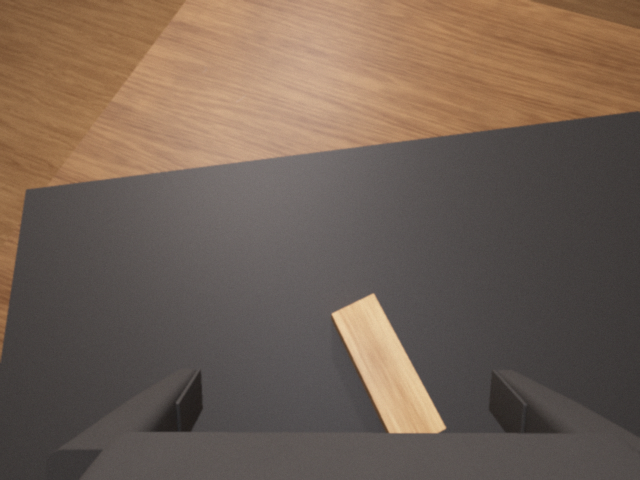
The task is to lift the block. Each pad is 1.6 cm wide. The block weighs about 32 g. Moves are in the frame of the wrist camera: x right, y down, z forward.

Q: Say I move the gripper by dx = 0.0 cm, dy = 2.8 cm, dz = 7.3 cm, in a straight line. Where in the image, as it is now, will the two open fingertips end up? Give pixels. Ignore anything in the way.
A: (243, 386) and (429, 387)

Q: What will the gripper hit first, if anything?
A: Nothing

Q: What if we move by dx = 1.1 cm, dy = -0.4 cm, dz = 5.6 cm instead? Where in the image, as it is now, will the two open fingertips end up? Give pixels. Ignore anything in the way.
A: (257, 336) and (460, 337)

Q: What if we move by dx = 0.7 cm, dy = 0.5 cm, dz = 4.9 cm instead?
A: (249, 359) and (459, 360)

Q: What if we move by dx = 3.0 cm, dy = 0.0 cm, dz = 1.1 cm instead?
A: (287, 377) and (553, 378)

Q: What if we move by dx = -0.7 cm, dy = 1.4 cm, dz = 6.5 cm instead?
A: (228, 366) and (422, 367)

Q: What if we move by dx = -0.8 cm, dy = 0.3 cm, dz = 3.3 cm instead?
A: (207, 367) and (439, 367)

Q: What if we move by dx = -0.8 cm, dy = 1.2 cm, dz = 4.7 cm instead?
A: (217, 374) and (430, 375)
